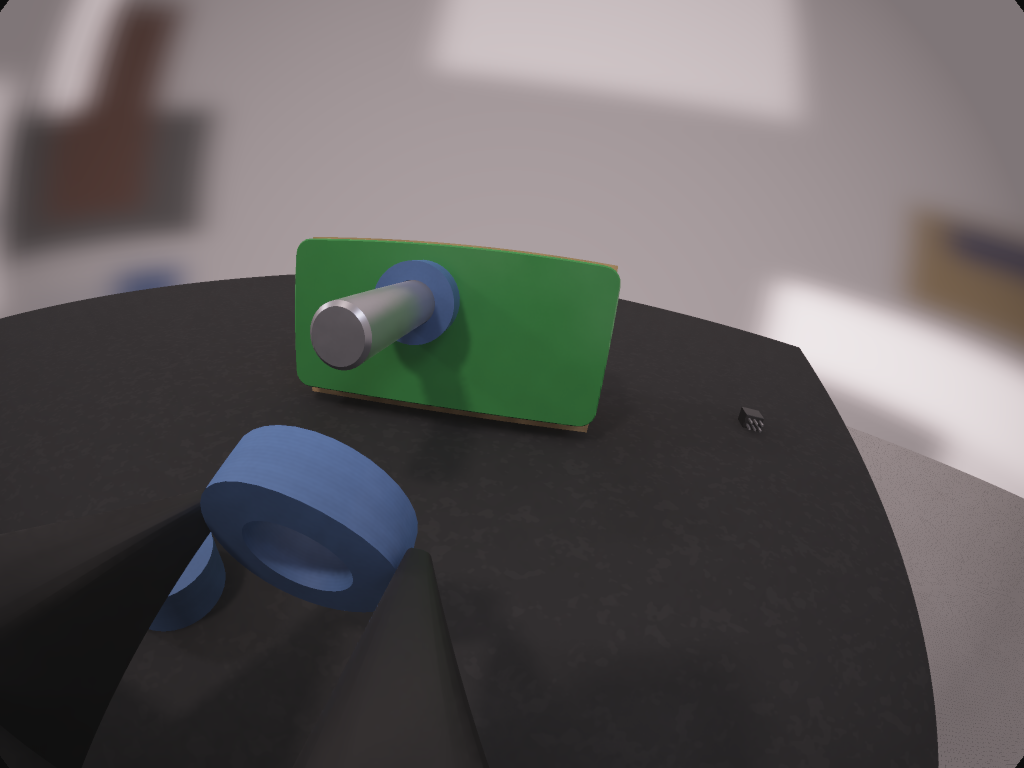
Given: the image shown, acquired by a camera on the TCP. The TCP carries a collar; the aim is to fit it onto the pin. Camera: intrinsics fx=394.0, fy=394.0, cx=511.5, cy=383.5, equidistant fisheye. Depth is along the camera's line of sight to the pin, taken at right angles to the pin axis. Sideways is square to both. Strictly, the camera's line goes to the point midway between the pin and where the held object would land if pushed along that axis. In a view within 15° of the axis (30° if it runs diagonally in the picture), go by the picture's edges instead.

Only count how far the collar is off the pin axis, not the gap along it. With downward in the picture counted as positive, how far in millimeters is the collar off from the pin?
+20.9 mm
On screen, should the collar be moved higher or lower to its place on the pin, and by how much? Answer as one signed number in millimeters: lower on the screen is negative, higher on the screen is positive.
+20.9 mm
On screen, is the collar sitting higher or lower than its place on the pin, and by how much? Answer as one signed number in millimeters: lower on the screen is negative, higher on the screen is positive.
-20.9 mm
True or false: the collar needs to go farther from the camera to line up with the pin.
True
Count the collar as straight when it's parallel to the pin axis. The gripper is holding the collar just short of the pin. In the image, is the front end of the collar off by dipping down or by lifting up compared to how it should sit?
up
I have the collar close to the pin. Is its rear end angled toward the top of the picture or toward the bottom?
Bottom
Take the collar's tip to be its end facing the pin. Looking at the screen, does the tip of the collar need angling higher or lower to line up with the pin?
Lower
